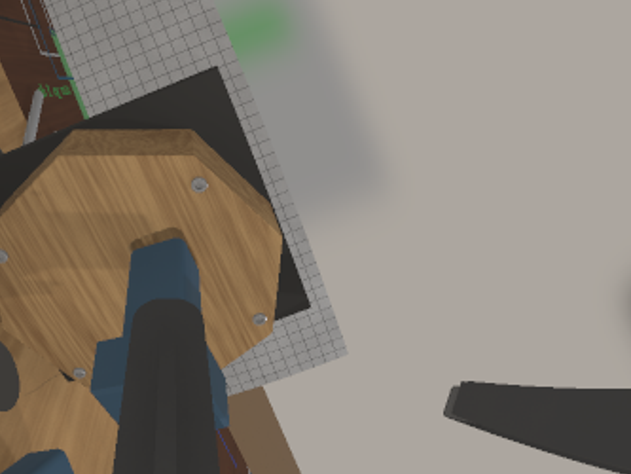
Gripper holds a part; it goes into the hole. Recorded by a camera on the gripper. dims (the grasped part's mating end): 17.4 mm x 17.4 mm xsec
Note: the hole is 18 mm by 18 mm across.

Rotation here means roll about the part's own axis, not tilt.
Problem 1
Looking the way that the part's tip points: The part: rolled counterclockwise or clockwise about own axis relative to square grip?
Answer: counterclockwise

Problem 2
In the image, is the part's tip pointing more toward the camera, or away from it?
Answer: away

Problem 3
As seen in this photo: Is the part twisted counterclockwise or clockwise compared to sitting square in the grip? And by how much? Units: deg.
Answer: 21° counterclockwise
